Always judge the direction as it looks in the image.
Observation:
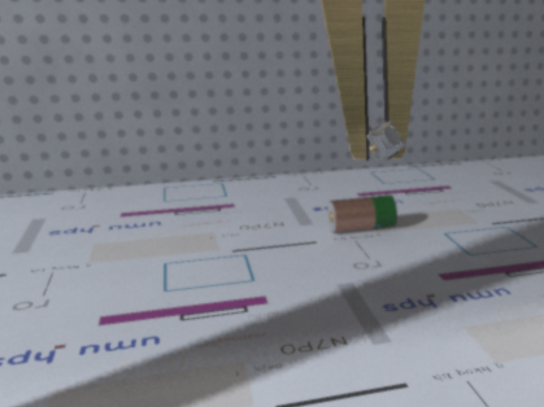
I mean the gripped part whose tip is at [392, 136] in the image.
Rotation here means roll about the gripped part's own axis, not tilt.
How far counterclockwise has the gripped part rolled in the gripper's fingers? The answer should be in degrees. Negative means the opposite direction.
32
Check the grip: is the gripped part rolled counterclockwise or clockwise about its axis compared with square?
Counterclockwise
